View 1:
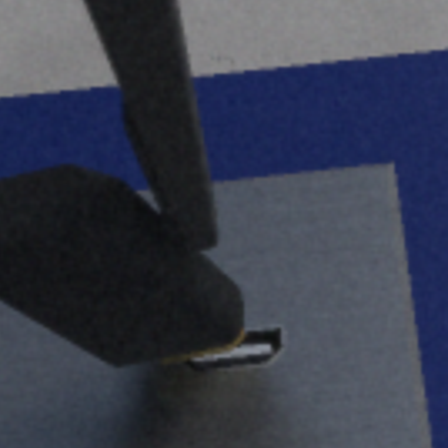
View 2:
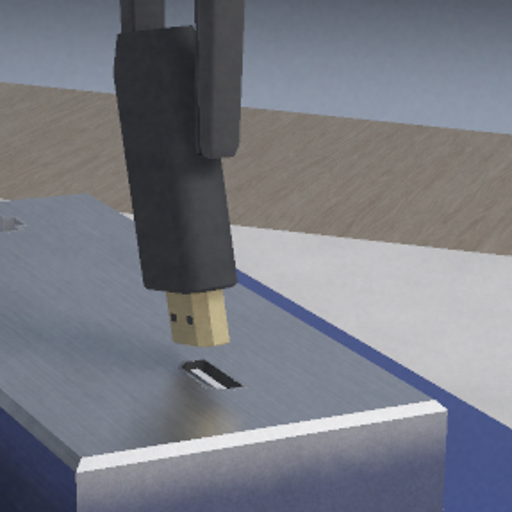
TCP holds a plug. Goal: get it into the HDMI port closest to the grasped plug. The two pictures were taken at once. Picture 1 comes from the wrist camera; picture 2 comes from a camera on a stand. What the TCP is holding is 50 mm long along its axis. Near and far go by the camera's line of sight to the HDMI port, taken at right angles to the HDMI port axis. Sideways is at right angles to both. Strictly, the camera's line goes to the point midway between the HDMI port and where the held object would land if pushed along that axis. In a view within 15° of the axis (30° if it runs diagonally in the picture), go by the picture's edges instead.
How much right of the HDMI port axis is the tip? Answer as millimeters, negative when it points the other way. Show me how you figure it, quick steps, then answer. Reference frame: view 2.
Tip at [198, 342], HDMI port at [209, 374]
Gap along the axis ≈ 4.2 mm
Pushed straight in, it lands at [198, 367]
Its miss has a component of 10.9 px left
Scale that way ≈ 6.36 px/mm
Offset = 10.9 / 6.36 = 1.7 mm
Answer: -1.7
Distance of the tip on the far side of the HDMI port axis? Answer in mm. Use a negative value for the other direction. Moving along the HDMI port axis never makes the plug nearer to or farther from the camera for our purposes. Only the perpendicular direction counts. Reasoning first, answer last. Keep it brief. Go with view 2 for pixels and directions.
View 2: tip at [198, 342], HDMI port at [209, 374]
View 1: tip at [197, 343], HDMI port at [230, 350]
Let g be the gap along the axis, d the offset away from view 2's camera, and s the offset to the right in view 2
s ≈ -1.7 mm
In view 2 it looks 5.1 mm out along the axis: 0.94 g + 0.33 d = 5.1
In view 1 it looks -3.8 mm across the axis (right is positive): -0.75 d + 0.66 s = -3.8
Solving: g = 4.2 mm, d = 3.6 mm
Answer: +3.6
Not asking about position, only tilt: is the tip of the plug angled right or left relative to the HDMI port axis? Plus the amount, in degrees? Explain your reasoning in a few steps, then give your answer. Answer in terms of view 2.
Tip at [198, 342]
30 mm back along its center line: [172, 155]
If it were straight, that would be at [199, 158]
The difference has a component of 27.3 px left
At about 6.52 px/mm, that's 27.3 / 6.52 = 4.2 mm
Its tail end leans asin(4.2 / 30) = 8° that way, so its tip points right
Answer: Right, 8°
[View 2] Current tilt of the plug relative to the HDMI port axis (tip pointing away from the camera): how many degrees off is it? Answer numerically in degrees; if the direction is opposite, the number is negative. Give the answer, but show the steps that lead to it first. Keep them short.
If it were straight, the plug would be seen about 72° from end-on
It's seen about 82° from end-on
Its tail end leans 82 - 72 = 10° farther from the camera, so its tip points closer to the camera
Answer: -10
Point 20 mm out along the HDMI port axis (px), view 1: [208, 294]
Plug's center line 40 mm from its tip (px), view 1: [59, 241]
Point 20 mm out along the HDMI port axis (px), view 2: [209, 253]
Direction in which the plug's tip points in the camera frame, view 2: [0.10, 0.98, 0.18]
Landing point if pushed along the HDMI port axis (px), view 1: [202, 353]
